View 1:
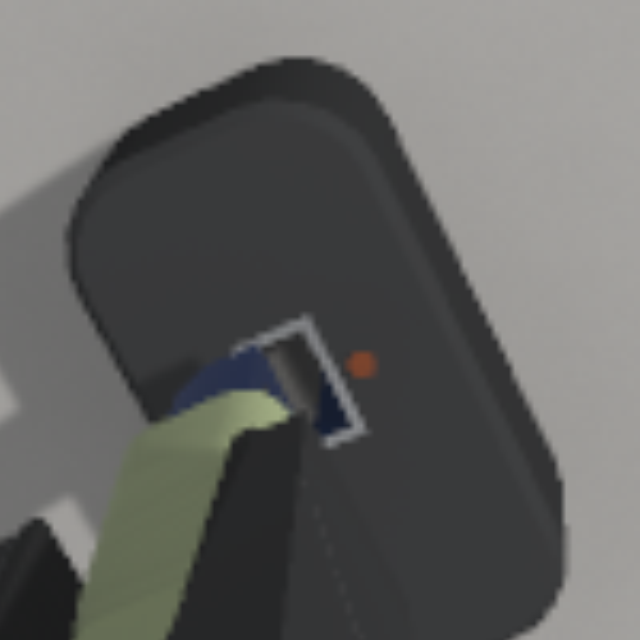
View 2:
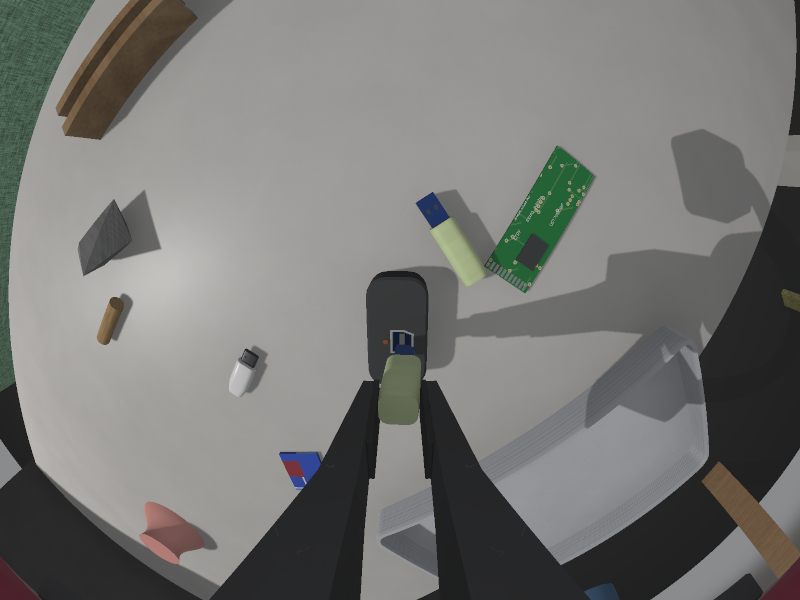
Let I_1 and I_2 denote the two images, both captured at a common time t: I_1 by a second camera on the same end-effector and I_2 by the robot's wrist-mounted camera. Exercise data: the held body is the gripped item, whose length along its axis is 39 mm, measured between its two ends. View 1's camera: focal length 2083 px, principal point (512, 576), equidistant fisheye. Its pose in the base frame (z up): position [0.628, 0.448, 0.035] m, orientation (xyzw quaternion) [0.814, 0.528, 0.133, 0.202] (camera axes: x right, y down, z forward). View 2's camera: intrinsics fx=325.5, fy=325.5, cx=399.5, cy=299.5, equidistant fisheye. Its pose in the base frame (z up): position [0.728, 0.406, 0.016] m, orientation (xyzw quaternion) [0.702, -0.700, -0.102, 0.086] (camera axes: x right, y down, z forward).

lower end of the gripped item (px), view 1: (237, 409)
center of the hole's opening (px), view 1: (281, 398)
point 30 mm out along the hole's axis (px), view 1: (234, 589)
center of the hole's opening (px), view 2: (401, 341)
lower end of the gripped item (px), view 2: (405, 353)
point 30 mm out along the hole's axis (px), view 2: (400, 377)
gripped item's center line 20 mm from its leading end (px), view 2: (402, 378)
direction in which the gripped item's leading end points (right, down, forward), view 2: [0.07, -0.27, 0.96]
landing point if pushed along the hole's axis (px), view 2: (405, 347)
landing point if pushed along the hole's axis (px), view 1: (247, 376)

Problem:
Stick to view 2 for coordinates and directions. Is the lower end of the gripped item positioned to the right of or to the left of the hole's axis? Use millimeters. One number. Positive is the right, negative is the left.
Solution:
1.6

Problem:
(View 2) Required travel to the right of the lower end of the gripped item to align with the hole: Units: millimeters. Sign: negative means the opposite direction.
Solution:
-1.6

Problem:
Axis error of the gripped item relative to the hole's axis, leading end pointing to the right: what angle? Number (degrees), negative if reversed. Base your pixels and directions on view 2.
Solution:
2.7

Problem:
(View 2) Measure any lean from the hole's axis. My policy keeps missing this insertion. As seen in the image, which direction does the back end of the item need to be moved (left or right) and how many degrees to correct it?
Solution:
Right, 2.7 degrees

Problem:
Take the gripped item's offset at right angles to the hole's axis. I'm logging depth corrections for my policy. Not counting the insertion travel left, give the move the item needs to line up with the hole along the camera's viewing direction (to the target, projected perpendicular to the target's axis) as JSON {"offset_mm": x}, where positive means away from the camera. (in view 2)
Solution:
{"offset_mm": -2.5}

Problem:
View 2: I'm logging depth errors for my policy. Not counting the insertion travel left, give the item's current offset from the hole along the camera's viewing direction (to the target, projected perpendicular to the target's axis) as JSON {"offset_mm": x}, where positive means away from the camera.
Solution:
{"offset_mm": 2.5}

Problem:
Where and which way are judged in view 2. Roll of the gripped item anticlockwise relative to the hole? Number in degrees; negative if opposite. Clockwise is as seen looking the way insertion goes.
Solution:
0.0

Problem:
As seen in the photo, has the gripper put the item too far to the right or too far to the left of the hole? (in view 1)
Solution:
It has put it too far to the left.
